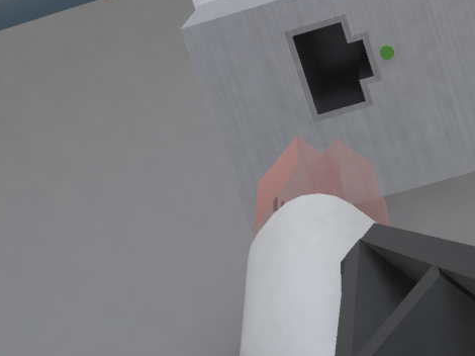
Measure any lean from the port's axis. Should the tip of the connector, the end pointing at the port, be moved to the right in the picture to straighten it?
Yes

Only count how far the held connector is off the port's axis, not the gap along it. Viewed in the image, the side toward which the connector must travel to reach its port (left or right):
Left

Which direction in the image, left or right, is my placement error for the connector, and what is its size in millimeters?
Right, 0.7 mm

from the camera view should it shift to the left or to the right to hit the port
to the left

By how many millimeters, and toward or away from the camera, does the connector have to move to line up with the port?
2.0 mm toward the camera.

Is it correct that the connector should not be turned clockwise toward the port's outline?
No
